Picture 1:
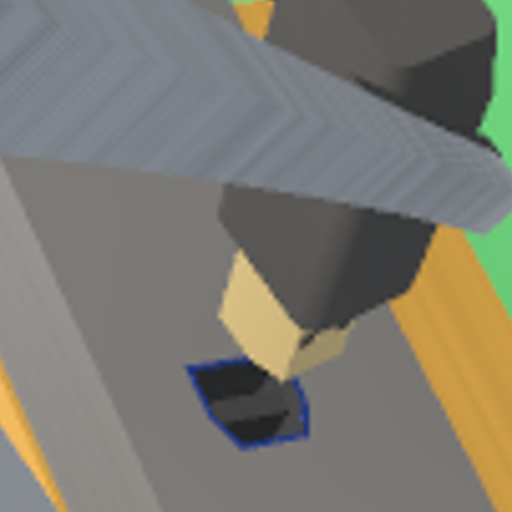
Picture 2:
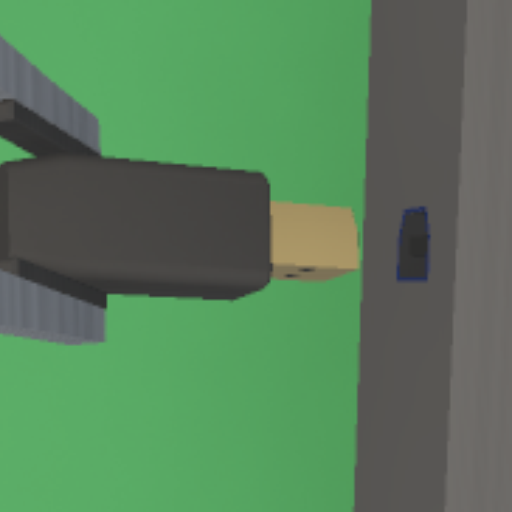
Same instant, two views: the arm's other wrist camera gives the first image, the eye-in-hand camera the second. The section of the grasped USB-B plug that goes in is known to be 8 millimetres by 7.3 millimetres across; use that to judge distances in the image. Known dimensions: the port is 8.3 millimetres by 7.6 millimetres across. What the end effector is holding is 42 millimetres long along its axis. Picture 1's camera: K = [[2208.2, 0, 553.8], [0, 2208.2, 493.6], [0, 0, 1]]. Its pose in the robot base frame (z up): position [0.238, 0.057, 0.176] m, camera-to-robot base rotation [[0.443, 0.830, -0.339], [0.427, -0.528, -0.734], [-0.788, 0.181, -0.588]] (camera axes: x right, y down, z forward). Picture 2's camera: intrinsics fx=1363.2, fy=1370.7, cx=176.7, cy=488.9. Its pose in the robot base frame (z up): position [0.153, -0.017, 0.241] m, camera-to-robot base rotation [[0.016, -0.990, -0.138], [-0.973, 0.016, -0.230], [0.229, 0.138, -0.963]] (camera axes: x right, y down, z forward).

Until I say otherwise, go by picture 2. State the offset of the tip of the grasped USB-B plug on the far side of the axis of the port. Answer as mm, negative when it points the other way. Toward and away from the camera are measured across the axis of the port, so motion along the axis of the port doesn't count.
-0.5
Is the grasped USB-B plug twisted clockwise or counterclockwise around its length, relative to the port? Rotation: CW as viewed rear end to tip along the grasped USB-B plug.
counterclockwise
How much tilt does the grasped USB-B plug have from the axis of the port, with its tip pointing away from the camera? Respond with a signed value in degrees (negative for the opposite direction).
+11
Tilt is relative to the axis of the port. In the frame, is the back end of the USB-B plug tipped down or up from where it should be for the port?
up
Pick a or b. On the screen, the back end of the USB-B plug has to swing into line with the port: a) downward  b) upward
a
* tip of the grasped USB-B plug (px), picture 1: (286, 333)
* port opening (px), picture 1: (254, 400)
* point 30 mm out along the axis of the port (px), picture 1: (390, 168)
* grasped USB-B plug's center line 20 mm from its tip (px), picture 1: (336, 188)
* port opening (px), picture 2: (413, 244)
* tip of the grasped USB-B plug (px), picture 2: (341, 244)
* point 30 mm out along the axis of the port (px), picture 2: (167, 238)
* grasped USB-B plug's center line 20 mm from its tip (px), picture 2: (186, 233)
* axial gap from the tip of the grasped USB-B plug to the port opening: 9.3 mm
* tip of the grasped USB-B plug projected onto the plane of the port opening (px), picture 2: (415, 246)
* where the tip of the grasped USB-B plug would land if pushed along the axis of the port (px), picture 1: (247, 399)
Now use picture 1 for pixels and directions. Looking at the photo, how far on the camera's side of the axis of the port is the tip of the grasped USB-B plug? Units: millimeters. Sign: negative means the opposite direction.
+0.2
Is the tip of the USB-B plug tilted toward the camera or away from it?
away
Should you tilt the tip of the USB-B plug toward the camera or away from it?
toward
